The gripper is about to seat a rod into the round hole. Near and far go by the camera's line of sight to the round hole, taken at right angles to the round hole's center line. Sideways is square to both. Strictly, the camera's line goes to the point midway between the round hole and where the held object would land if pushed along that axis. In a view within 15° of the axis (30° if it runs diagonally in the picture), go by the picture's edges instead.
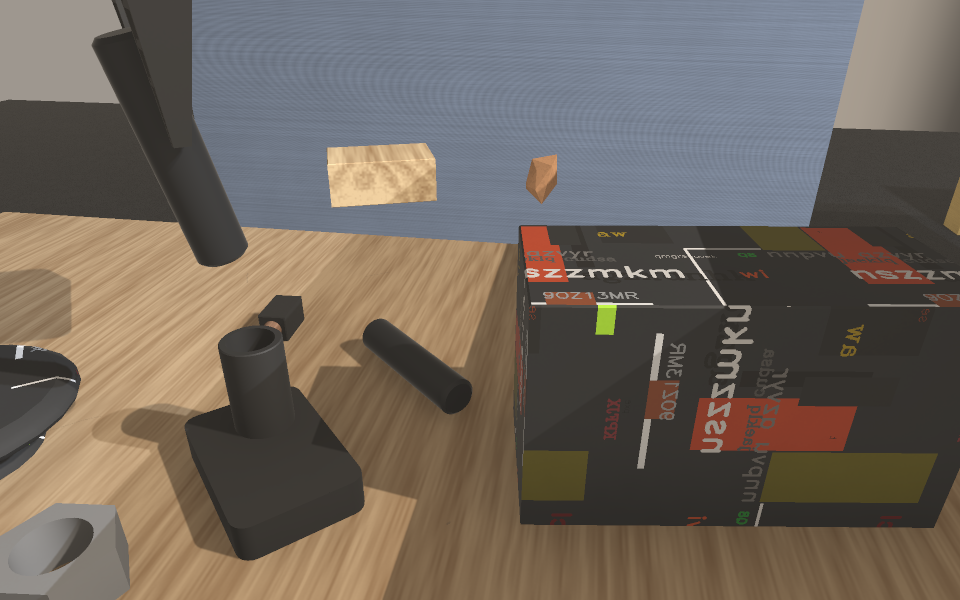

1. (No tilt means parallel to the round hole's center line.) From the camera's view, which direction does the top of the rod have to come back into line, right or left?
Right

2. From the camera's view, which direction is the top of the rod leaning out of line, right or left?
Left

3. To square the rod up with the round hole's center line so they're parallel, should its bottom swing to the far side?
no

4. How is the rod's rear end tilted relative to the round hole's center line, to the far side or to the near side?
near side

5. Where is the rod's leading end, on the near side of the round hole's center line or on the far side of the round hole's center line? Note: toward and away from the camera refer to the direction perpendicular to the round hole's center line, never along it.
near side

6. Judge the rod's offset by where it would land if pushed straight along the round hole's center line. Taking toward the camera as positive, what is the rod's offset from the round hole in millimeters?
5.0 mm
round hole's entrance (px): [250, 339]
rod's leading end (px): [224, 256]
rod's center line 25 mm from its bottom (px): [191, 183]
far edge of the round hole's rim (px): [248, 329]
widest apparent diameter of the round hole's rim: 50 px
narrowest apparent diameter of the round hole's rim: 22 px
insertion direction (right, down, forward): [0.00, 0.89, 0.46]
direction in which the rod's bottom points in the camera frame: [0.18, 0.82, 0.55]
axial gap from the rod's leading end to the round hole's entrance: 33.7 mm
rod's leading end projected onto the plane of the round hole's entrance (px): [242, 348]
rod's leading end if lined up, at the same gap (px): [233, 249]
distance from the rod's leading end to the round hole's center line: 5.8 mm
